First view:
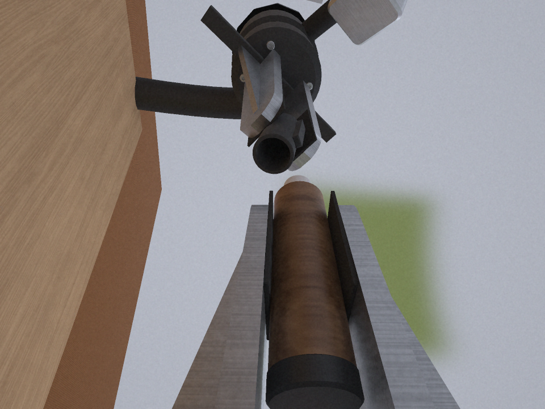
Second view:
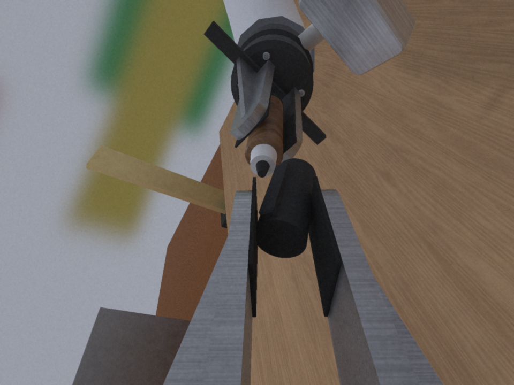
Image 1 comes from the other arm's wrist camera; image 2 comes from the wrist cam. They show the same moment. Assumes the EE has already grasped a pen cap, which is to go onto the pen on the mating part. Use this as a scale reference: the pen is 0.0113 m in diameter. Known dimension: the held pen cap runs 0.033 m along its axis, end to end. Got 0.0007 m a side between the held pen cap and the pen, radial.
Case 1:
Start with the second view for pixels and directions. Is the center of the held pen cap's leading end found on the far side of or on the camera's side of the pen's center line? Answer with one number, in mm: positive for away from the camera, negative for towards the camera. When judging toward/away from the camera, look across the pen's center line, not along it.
-0.5
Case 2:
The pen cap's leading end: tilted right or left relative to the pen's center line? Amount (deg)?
right, 10°
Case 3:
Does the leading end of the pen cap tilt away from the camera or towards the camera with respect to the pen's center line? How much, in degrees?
0°
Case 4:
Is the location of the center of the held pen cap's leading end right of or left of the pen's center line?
right
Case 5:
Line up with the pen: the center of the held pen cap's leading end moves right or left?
left
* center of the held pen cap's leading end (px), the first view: (272, 154)
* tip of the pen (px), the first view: (297, 179)
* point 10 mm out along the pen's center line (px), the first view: (295, 166)
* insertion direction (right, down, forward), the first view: [-0.01, 0.61, -0.80]
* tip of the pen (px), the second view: (261, 173)
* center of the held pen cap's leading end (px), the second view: (295, 175)
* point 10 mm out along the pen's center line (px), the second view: (260, 189)
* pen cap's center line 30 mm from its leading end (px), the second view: (281, 231)
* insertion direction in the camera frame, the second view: [0.06, -0.61, 0.79]
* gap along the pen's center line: 1.4 mm
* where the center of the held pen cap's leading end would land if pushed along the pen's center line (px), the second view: (295, 173)
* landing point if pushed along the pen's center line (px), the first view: (272, 156)
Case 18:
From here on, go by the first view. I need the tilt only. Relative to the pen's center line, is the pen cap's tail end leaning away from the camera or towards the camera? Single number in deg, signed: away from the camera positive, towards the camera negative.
7
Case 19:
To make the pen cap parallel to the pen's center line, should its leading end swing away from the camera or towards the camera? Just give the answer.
away
